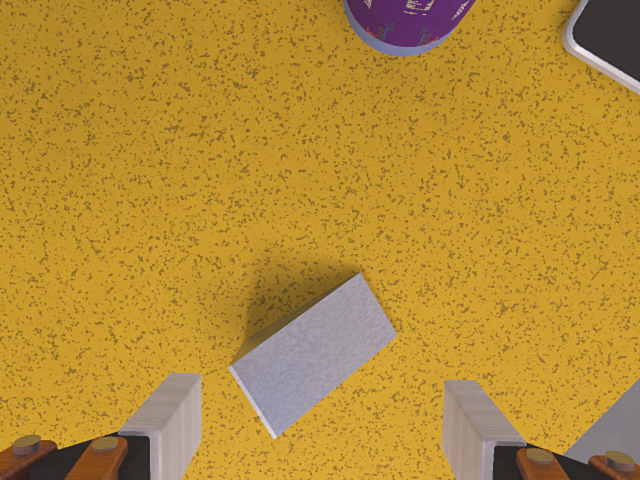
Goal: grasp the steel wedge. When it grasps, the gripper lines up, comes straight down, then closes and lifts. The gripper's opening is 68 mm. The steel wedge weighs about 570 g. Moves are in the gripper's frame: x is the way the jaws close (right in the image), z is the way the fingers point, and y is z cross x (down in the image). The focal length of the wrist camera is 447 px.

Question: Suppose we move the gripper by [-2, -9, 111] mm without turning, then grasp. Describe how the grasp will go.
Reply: It slips out of the fingers as they lift.

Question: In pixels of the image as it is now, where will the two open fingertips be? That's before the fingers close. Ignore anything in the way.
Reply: [255, 294] and [384, 297]

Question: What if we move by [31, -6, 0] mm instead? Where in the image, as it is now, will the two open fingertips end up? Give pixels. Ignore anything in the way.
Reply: [310, 392] and [553, 398]

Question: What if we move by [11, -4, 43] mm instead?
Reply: [262, 345] and [442, 349]

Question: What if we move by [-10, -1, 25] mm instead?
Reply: [191, 370] and [392, 375]

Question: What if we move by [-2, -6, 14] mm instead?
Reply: [207, 370] and [425, 375]
